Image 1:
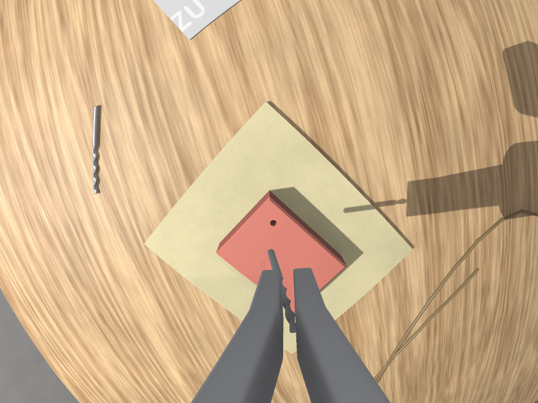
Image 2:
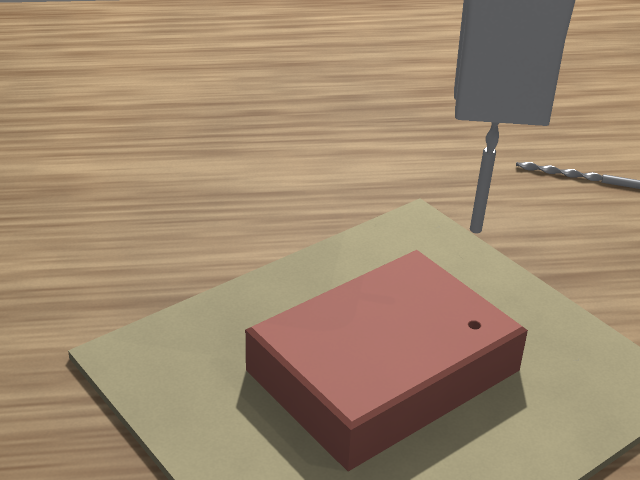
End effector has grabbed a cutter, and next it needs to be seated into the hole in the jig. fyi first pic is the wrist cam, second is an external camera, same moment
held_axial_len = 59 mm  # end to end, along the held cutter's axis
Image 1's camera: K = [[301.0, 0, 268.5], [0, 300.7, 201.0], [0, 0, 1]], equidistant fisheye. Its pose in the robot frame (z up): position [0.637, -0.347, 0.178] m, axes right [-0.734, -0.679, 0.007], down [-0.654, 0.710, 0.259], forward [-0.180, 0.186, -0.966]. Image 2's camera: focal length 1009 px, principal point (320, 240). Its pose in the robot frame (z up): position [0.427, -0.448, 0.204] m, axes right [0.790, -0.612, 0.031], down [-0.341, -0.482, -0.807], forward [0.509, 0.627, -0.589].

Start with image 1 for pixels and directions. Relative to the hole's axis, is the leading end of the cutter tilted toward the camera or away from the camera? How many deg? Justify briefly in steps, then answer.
Leading end at (270, 251)
50 mm back along its center line: (289, 313)
If it were straight, that would be at (272, 316)
The difference has a component of 1.3 px toward the camera
At about 2.48 px/mm, that's 1.3 / 2.48 = 0.5 mm
Its tail end leans asin(0.5 / 50) = 1° that way, so its leading end points away from the camera
So: Away, 1°
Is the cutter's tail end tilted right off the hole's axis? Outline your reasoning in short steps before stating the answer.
Leading end at (270, 251)
50 mm back along its center line: (289, 313)
If it were straight, that would be at (272, 316)
The difference has a component of 17.2 px right
At about 3.17 px/mm, that's 17.2 / 3.17 = 5.4 mm
Its tail end leans asin(5.4 / 50) = 6° that way, so its leading end points left
So: Yes
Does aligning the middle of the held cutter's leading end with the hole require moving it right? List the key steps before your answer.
Leading end at (270, 251), hole at (273, 223)
Gap along the axis ≈ 30.8 mm
Pushed straight in, it lands at (270, 229)
Its miss has a component of 3.5 px left
Scale that way ≈ 1.79 px/mm
Offset = 3.5 / 1.79 = 2.0 mm
So: Yes
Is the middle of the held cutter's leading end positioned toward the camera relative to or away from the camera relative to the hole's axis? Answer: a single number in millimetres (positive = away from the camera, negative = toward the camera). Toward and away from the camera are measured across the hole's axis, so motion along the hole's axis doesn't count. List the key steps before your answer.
Image 1: leading end at (270, 251), hole at (273, 223)
Image 2: leading end at (475, 230), hole at (474, 324)
Let g be the gap along the axis, d the offset away from image 1's camera, and s the offset to the right in image 1
s ≈ -2.0 mm
In image 1 it looks 13.3 mm out along the axis: 0.33 g + 0.94 d + 0.02 s = 13.3
In image 2 it looks 24.6 mm out along the axis: 0.77 g - 0.07 d - 0.64 s = 24.6
Solving: g = 30.6 mm, d = 3.4 mm
So: +3.4
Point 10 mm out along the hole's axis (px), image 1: (273, 229)
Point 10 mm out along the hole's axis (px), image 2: (479, 297)
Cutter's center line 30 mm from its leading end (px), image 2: (492, 138)
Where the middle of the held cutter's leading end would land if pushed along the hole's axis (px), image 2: (462, 319)
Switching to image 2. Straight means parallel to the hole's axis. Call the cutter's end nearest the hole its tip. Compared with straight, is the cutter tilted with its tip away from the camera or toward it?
It's tilted with its tip away from the camera.
